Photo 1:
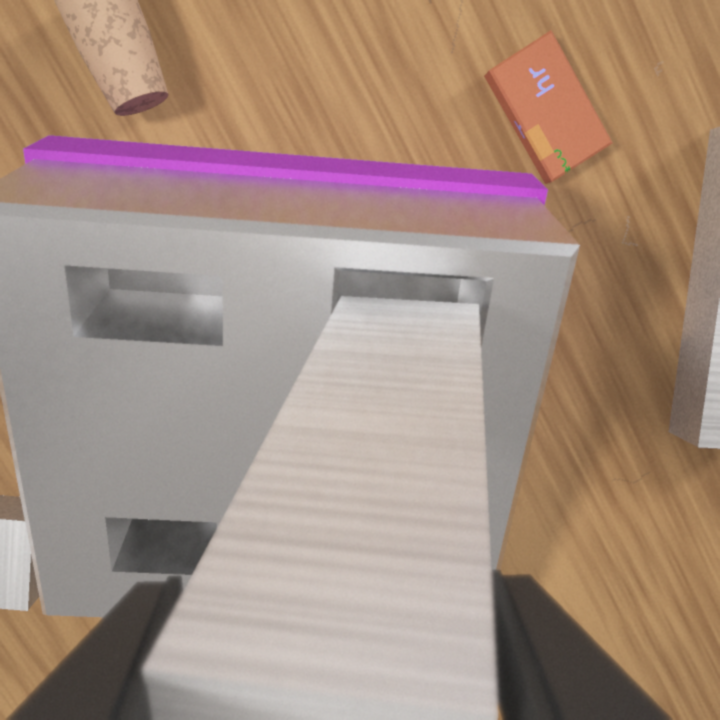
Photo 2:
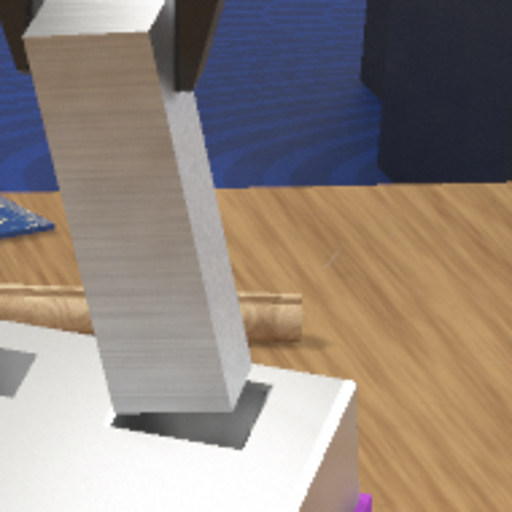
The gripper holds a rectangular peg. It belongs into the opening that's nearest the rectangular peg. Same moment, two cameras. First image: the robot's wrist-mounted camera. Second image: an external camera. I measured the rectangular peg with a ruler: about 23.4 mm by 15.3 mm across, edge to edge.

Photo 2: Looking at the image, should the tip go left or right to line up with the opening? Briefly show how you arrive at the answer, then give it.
Tip at (183, 389), opening at (188, 405)
Gap along the axis ≈ 4.7 mm
Pushed straight in, it lands at (184, 408)
Its miss has a component of 4.3 px left
Scale that way ≈ 5.29 px/mm
Offset = 4.3 / 5.29 = 0.8 mm
Answer: right
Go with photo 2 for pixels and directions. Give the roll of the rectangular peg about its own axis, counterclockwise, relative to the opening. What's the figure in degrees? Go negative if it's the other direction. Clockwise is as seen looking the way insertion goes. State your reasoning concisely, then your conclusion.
Across its tip, its midline runs from (124, 390) to (242, 388)
Matched to the opening, that would run from (126, 387) to (241, 391)
So it's rolled about 4° counterclockwise
Answer: 4
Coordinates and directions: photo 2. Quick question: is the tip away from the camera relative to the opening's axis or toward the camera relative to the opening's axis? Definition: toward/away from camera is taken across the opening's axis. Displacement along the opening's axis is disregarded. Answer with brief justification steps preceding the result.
Photo 2: tip at (183, 389), opening at (188, 405)
Photo 1: tip at (407, 341), opening at (408, 324)
Let g be the gap along the axis, d the offset away from photo 2's camera, and s the offset to the right in photo 2
s ≈ -0.8 mm
In photo 2 it looks 3.0 mm out along the axis: 0.76 g + 0.65 d = 3.0
In photo 1 it looks 3.0 mm out along the axis: 0.44 g - 0.89 d - 0.07 s = 3.0
Solving: g = 4.8 mm, d = -1.0 mm
Answer: toward
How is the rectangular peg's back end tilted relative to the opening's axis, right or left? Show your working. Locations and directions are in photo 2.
Tip at (183, 389)
50 mm back along its center line: (130, 160)
If it were straight, that would be at (169, 175)
The difference has a component of 37.2 px left
At about 5.56 px/mm, that's 37.2 / 5.56 = 6.7 mm
Its back end leans asin(6.7 / 50) = 8° that way, so its tip points right
Answer: left
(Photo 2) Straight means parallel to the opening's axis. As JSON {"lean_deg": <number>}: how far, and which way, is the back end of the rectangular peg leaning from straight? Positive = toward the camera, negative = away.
{"lean_deg": -8}
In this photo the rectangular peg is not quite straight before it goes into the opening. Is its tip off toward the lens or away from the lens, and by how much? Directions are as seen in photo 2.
Toward the lens, 8°
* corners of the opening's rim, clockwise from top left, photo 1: (339, 272), (487, 283), (471, 371), (333, 363)
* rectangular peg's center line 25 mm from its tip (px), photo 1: (393, 407)
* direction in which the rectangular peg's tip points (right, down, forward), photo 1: [0.14, -0.39, 0.91]
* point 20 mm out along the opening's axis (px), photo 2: (183, 323)
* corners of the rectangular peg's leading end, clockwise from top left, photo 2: (135, 367), (252, 366), (232, 412), (113, 413)
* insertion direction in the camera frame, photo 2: [0.07, 0.74, 0.67]
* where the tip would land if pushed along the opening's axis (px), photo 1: (405, 329)
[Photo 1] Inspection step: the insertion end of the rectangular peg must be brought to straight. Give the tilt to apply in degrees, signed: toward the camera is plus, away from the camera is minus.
7°
